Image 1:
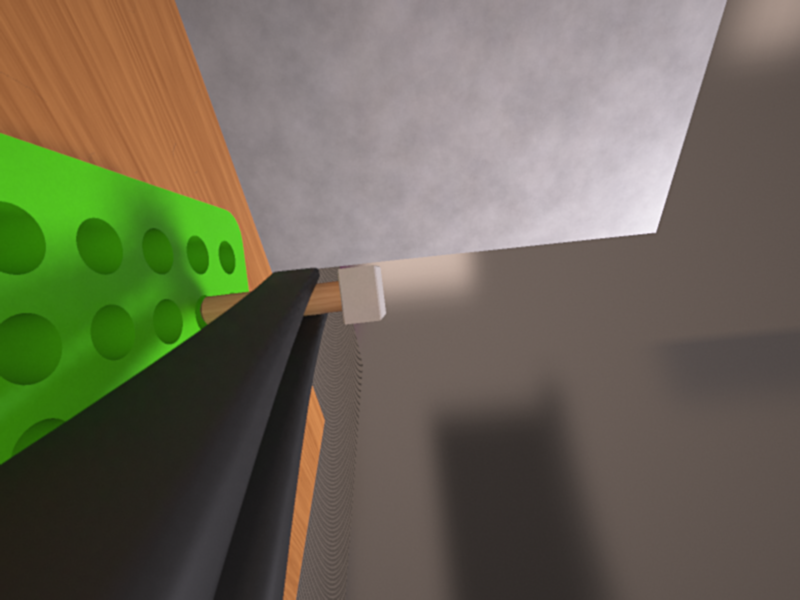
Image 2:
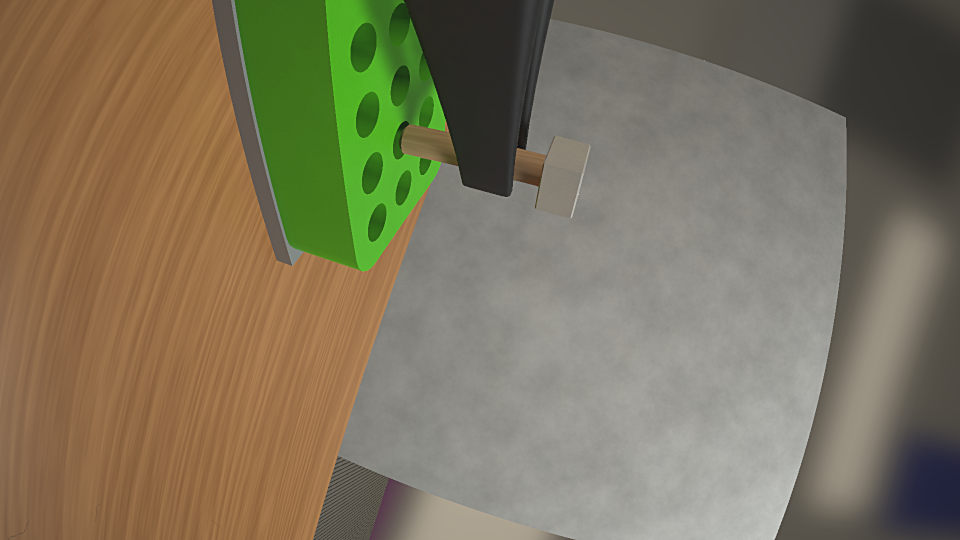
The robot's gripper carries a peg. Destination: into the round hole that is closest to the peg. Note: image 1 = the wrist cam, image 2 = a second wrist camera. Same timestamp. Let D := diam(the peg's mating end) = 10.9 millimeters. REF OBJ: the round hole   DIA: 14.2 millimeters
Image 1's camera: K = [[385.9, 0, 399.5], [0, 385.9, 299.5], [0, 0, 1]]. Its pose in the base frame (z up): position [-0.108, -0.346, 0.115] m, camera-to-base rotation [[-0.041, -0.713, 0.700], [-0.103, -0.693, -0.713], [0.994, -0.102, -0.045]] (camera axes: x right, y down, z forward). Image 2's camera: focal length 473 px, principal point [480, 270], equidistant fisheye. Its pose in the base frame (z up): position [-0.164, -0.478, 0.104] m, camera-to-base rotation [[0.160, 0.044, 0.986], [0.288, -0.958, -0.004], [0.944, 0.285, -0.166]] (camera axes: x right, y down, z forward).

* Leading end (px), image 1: [206, 311]
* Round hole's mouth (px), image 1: [206, 314]
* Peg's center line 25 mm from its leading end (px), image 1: [273, 303]
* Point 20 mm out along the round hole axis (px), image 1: [260, 308]
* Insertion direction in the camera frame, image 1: [-0.99, 0.10, 0.05]
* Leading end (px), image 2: [403, 138]
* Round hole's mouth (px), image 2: [401, 140]
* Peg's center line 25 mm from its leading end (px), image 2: [469, 152]
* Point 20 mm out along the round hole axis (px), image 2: [454, 152]
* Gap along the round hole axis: 0.2 mm
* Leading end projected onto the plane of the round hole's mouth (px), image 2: [403, 138]
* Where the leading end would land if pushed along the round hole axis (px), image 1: [205, 311]
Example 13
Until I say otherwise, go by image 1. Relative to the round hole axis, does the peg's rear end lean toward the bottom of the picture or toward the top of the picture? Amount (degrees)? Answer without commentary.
1° up
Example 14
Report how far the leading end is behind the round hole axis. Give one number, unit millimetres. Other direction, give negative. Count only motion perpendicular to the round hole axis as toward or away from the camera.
-0.4
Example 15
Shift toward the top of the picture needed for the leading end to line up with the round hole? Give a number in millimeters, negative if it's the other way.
-1.0
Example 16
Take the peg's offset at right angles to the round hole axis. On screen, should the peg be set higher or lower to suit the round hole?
lower
